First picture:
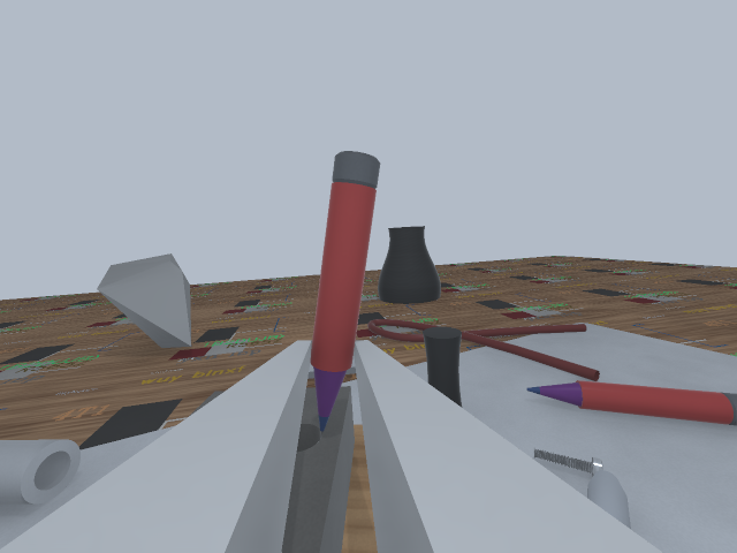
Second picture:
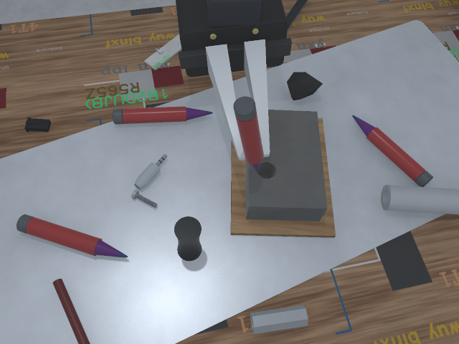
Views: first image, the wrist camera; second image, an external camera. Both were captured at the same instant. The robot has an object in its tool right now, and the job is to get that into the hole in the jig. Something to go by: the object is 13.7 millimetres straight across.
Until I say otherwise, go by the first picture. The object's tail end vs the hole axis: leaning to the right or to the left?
Right
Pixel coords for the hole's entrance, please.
(298, 435)
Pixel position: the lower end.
(322, 430)
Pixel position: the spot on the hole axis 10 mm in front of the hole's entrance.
(295, 407)
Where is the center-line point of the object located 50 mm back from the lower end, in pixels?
(341, 284)
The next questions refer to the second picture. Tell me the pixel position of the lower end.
(257, 171)
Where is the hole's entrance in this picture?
(266, 169)
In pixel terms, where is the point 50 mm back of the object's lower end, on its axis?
(250, 137)
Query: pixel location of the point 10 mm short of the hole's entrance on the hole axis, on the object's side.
(268, 163)
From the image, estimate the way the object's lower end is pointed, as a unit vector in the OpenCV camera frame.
[0.15, 0.46, 0.87]
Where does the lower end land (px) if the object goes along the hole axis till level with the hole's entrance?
(257, 171)
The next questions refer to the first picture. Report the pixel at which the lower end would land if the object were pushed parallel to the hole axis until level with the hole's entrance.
(322, 430)
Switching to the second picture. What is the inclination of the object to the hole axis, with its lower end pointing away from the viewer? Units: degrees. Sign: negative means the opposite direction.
3
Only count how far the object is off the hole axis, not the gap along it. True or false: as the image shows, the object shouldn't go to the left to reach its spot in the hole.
True
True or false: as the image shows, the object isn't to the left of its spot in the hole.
False
